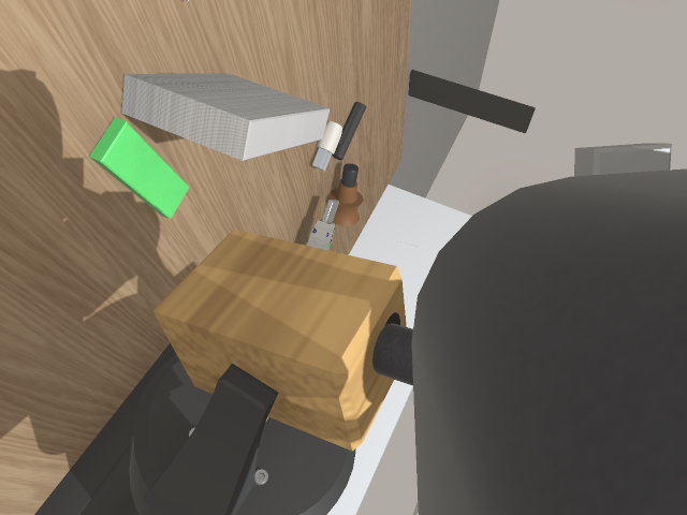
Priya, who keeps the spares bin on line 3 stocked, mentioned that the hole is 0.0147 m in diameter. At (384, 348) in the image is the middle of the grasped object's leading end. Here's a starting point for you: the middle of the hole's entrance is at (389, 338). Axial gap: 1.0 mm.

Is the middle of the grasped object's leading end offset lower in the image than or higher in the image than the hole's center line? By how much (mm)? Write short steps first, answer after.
Tip at (384, 348), hole at (389, 338)
Gap along the axis ≈ 1.0 mm
Pushed straight in, it lands at (380, 347)
Its miss has a component of 10.9 px down in the image
Scale that way ≈ 3.76 px/mm
Offset = 10.9 / 3.76 = 2.9 mm
=> lower, 2.9 mm
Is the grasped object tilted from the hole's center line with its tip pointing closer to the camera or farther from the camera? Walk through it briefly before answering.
Tip at (384, 348)
10 mm back along its center line: (419, 359)
If it were straight, that would be at (420, 359)
The difference has a component of 0.6 px closer to the camera
At about 1.01 px/mm, that's 0.6 / 1.01 = 0.6 mm
Its rear end leans asin(0.6 / 10) = 3° that way, so its tip points farther from the camera
=> farther
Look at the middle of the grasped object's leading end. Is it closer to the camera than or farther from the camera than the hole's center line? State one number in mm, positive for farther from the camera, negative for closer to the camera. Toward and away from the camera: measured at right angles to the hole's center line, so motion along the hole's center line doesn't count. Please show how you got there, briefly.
Tip at (384, 348), hole at (389, 338)
Gap along the axis ≈ 1.0 mm
Pushed straight in, it lands at (380, 347)
Its miss has a component of 6.3 px closer to the camera
Scale that way ≈ 1.2 px/mm
Offset = 6.3 / 1.2 = 5.2 mm
=> -5.2
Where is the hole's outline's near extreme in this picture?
(381, 335)
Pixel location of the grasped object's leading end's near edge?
(374, 345)
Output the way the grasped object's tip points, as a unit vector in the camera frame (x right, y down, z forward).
[-0.86, -0.19, 0.48]
